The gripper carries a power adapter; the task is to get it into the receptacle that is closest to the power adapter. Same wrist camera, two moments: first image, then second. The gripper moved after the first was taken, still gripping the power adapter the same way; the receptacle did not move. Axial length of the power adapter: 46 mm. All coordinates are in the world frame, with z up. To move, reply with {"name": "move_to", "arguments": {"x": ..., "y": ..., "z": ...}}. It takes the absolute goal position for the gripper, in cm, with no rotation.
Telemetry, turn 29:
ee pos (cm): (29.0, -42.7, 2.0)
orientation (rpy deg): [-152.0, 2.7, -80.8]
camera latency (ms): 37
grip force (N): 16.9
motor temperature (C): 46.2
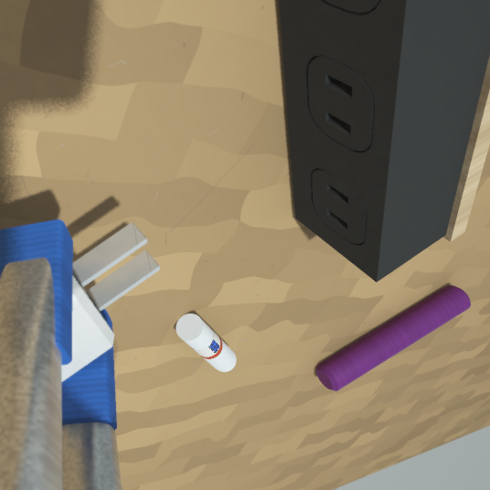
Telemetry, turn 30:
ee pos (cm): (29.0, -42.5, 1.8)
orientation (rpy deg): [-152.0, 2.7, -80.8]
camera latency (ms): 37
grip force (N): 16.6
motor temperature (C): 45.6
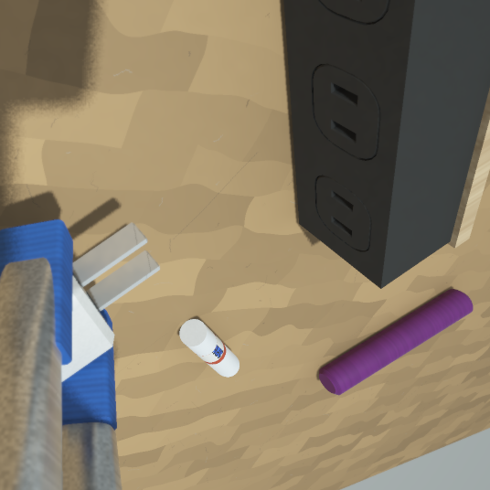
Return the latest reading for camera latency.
37 ms
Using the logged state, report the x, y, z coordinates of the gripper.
(29.0, -42.5, 1.8)
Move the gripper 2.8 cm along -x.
{"name": "move_to", "arguments": {"x": 26.2, "y": -42.5, "z": 1.8}}
